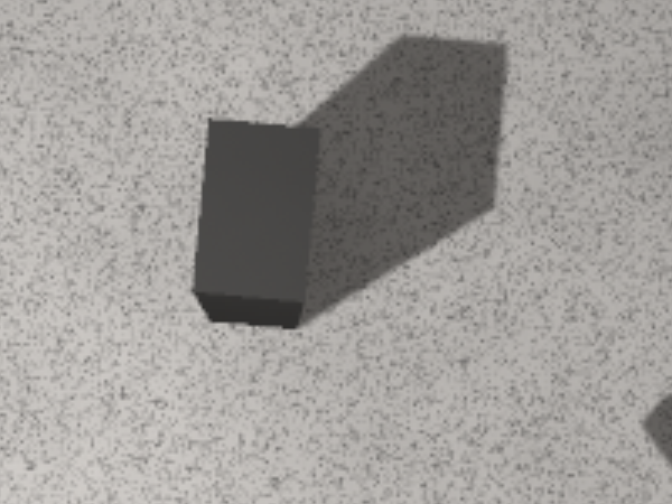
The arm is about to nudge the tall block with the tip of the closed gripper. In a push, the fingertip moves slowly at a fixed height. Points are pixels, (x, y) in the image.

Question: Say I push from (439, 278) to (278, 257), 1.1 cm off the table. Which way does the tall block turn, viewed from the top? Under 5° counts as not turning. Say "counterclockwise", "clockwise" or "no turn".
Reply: no turn

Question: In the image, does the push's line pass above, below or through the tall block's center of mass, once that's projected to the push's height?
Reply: Through it

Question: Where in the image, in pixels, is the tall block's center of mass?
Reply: (258, 237)

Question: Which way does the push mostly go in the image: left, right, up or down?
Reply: left
